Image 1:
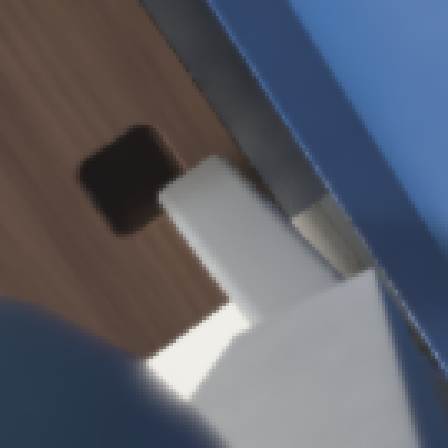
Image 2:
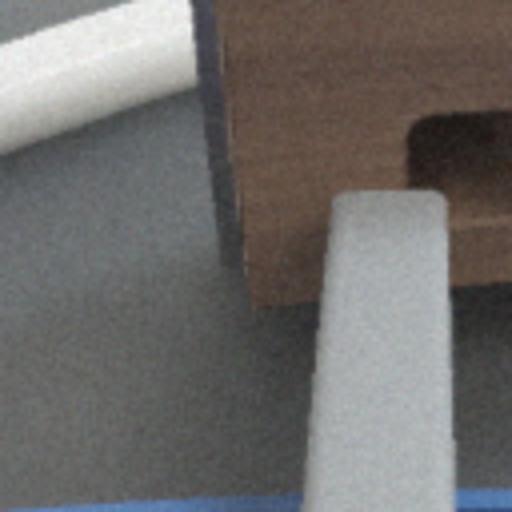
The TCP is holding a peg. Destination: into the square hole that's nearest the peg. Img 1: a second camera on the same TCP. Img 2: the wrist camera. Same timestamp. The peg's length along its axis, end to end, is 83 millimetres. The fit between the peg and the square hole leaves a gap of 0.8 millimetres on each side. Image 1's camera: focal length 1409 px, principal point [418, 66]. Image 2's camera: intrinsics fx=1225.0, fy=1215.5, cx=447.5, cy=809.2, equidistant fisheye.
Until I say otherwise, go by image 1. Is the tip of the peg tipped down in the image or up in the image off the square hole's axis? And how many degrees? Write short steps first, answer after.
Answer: Tip at [208, 202]
30 mm back along its center line: [264, 268]
If it were straight, that would be at [243, 234]
The difference has a component of 35.4 px down in the image
At about 7.69 px/mm, that's 35.4 / 7.69 = 4.6 mm
Its back end leans asin(4.6 / 30) = 9° that way, so its tip points up in the image
Answer: Up, 9°
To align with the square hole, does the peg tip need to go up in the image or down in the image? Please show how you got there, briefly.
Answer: Tip at [208, 202], square hole at [136, 180]
Gap along the axis ≈ 1.2 mm
Pushed straight in, it lands at [207, 201]
Its miss has a component of 23.7 px down in the image
Scale that way ≈ 6.69 px/mm
Offset = 23.7 / 6.69 = 3.5 mm
Answer: Up
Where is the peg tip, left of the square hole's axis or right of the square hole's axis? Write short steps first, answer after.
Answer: Tip at [208, 202], square hole at [136, 180]
Gap along the axis ≈ 1.2 mm
Pushed straight in, it lands at [207, 201]
Its miss has a component of 70.8 px right
Scale that way ≈ 6.83 px/mm
Offset = 70.8 / 6.83 = 10.4 mm
Answer: Right
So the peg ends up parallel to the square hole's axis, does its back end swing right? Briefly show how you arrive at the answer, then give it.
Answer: Tip at [208, 202]
30 mm back along its center line: [264, 268]
If it were straight, that would be at [243, 234]
The difference has a component of 22.3 px right
At about 7.74 px/mm, that's 22.3 / 7.74 = 2.9 mm
Its back end leans asin(2.9 / 30) = 6° that way, so its tip points left
Answer: No
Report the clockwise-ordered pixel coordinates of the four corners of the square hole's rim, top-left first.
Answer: [71, 169], [148, 118], [198, 190], [123, 242]
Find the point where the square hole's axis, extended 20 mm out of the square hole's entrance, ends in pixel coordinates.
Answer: [151, 198]
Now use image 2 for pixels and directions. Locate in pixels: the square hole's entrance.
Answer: [470, 170]
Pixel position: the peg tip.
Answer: [389, 237]
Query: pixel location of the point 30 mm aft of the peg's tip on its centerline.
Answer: [383, 420]
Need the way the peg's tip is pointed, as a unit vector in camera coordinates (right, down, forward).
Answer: [-0.02, -0.86, 0.51]
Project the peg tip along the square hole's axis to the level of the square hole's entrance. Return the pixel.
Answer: [387, 231]
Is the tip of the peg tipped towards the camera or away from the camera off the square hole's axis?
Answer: Away
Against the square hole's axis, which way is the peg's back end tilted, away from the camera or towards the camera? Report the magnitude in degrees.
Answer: Towards, 3°
